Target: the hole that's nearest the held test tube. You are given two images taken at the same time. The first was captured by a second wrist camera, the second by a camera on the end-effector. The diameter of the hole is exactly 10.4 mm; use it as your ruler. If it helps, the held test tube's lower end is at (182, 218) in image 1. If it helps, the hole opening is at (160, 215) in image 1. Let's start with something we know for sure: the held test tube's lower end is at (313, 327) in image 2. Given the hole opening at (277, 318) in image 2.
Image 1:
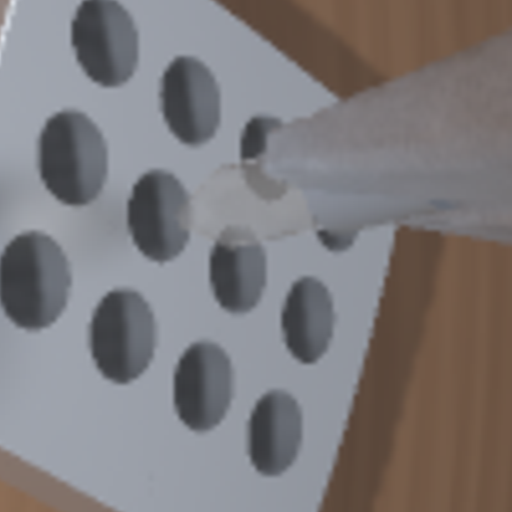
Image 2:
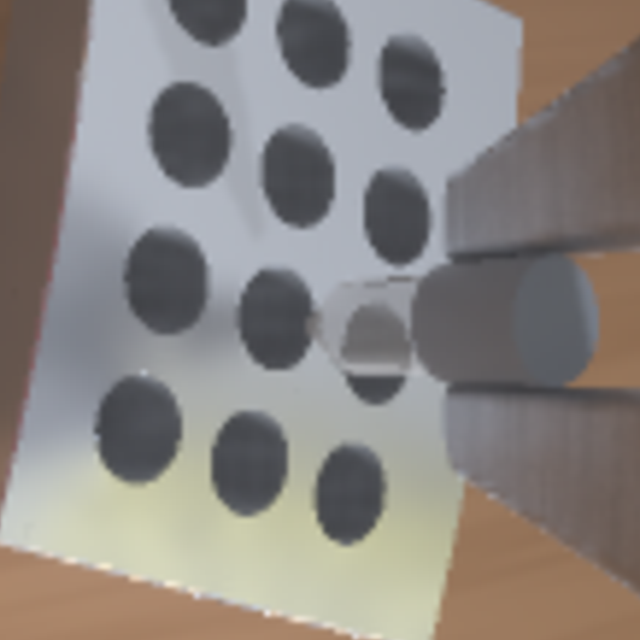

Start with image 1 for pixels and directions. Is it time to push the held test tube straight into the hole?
Not yet. Tilt the held test tube's rear end 5 degrees down in the image, pivoting on its leading end. Move the held test tube 1.1 mm away from the camera. Then push it straight in.

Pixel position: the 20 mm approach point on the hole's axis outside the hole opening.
(281, 202)

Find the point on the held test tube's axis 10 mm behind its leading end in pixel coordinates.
(243, 203)

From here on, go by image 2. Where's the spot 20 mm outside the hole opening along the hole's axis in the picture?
(403, 314)

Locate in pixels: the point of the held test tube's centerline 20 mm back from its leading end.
(432, 323)

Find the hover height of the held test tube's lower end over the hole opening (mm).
5.1

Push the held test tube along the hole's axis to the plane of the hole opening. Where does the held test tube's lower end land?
(284, 327)

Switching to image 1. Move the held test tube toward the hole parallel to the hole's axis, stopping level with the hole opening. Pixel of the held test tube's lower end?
(153, 221)
